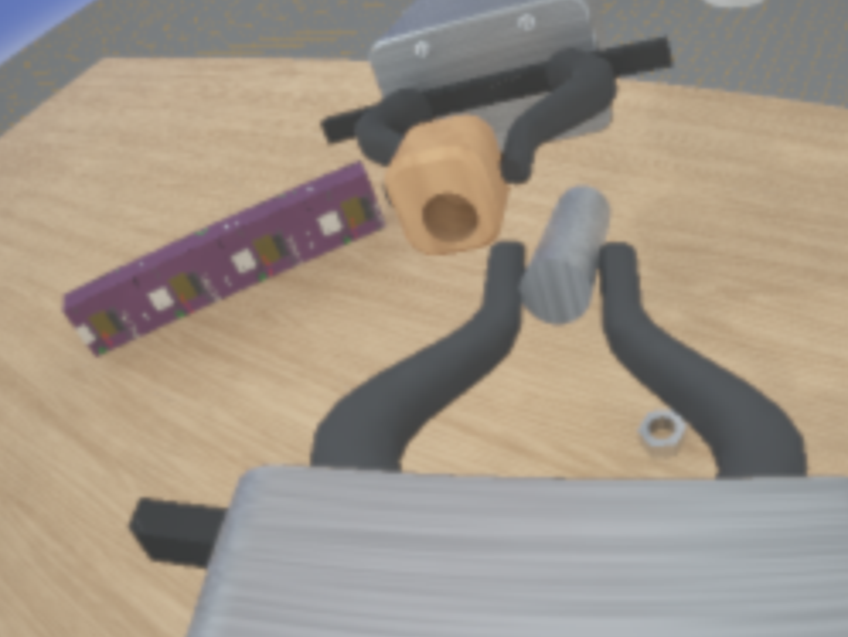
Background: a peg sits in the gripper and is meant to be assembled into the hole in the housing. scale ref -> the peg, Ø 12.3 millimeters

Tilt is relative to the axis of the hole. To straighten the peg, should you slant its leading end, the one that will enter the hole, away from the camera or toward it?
toward
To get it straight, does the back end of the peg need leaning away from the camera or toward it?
Away from the camera
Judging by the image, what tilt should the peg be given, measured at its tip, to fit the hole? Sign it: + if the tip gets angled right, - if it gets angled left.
-7°
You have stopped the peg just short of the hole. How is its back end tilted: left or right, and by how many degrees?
Left, 7°
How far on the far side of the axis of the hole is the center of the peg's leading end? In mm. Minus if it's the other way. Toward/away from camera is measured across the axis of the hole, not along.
-9
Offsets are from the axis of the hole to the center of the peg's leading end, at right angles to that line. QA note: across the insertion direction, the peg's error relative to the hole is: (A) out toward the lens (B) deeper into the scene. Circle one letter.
A
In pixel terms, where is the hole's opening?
(449,218)
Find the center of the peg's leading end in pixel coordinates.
(583,212)
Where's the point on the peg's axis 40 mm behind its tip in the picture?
(556,289)
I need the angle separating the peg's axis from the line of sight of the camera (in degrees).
20°
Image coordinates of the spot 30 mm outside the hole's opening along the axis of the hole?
(423,295)
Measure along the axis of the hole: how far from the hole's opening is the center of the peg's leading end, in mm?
1 mm
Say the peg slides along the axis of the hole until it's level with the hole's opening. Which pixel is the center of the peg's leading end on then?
(583,209)
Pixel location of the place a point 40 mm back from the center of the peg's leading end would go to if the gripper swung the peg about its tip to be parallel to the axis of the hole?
(577,324)
